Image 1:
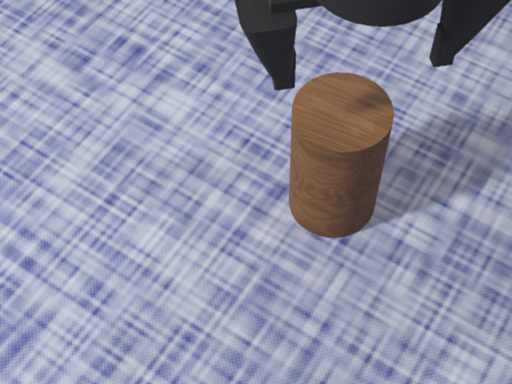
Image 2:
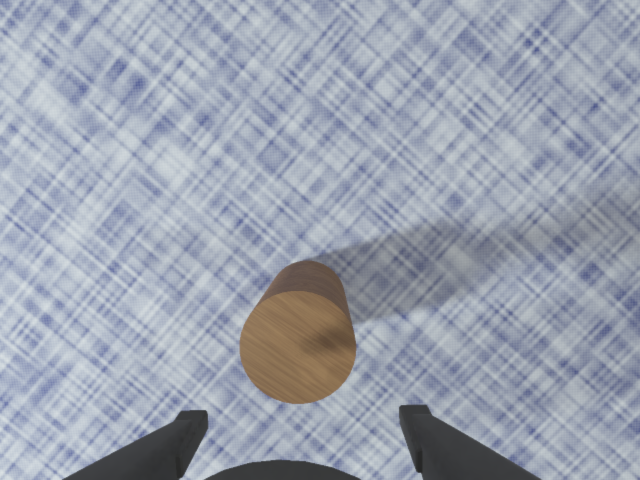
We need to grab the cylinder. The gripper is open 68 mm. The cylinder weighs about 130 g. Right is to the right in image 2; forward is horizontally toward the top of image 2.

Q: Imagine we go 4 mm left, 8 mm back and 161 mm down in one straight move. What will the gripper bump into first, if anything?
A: The cylinder
